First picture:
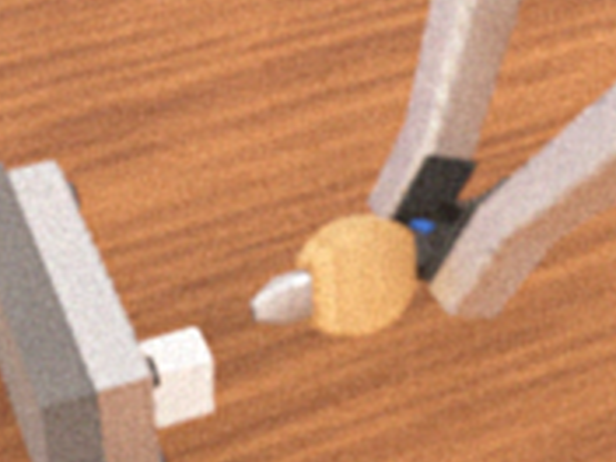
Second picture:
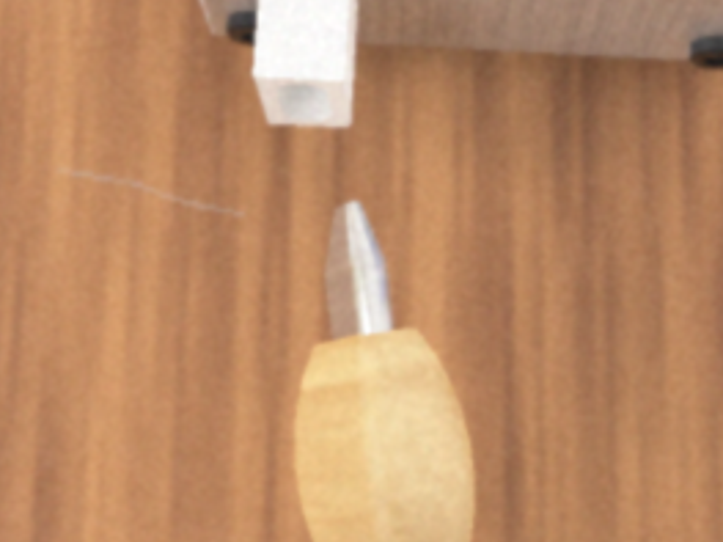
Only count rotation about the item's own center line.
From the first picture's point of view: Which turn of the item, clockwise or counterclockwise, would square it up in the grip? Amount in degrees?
Clockwise, 22 deg
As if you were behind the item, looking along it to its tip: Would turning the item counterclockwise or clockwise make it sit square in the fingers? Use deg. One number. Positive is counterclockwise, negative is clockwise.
22
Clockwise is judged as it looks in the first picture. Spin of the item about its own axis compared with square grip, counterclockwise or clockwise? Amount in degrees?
Counterclockwise, 22 deg
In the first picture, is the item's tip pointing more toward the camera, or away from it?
Toward
